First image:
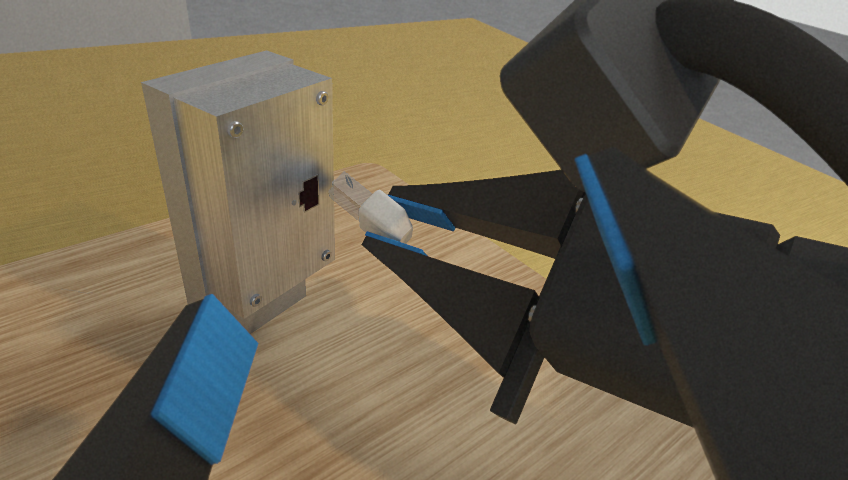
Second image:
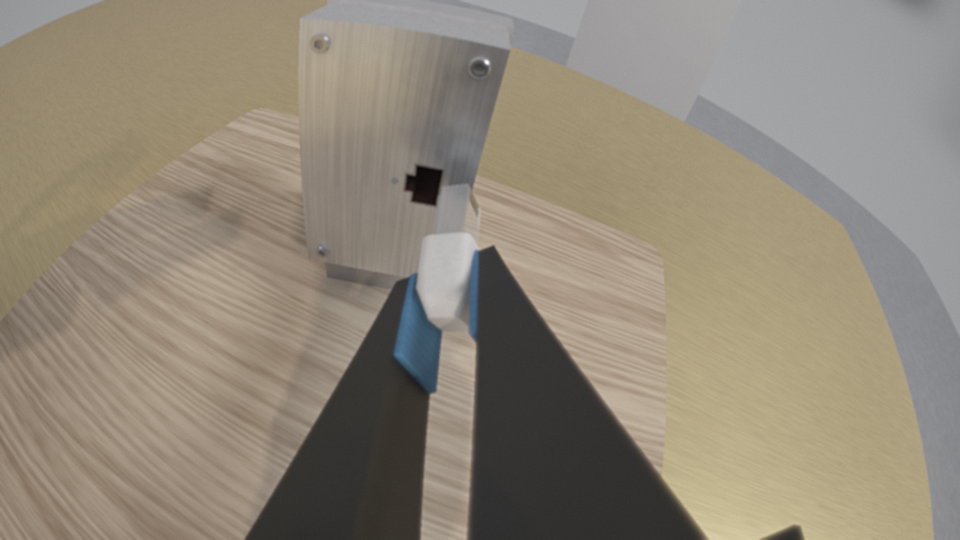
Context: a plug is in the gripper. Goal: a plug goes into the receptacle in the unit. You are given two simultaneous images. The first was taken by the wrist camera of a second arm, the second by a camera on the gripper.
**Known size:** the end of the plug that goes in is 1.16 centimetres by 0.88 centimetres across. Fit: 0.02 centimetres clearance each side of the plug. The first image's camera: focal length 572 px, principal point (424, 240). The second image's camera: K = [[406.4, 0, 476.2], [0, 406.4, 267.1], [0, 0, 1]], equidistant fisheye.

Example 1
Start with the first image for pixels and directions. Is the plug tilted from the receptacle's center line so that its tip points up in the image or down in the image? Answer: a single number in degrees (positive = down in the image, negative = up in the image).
-13

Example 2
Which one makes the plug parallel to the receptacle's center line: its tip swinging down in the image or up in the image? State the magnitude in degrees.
13 degrees down

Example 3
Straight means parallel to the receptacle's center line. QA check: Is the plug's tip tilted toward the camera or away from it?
The tip is tilted 15° toward the camera.

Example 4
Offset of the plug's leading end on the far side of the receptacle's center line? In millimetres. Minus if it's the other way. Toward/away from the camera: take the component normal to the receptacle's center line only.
6.3

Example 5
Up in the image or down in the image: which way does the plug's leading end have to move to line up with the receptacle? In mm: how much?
7.5 mm down

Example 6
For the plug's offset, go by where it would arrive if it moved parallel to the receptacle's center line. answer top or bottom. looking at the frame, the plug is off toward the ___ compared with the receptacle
top

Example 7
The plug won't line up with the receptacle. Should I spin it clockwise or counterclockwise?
Spin it 26° clockwise.

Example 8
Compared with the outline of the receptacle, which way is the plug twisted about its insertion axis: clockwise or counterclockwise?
It's twisted counterclockwise.
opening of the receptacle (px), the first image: (311, 193)
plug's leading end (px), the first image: (338, 184)
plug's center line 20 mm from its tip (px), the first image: (379, 216)
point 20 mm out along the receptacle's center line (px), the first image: (352, 213)
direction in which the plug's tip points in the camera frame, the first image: [-0.76, -0.62, 0.19]
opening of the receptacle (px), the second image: (426, 186)
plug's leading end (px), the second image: (462, 197)
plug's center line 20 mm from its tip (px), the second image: (455, 270)
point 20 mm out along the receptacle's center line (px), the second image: (414, 236)
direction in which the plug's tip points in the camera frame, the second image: [0.06, -0.91, 0.41]
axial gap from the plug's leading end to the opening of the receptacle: 4.7 mm
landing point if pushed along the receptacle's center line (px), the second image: (463, 187)
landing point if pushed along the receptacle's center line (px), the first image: (329, 179)

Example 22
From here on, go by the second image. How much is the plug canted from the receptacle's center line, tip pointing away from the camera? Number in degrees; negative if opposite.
-20

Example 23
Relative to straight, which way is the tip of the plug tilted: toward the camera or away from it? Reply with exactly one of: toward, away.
toward
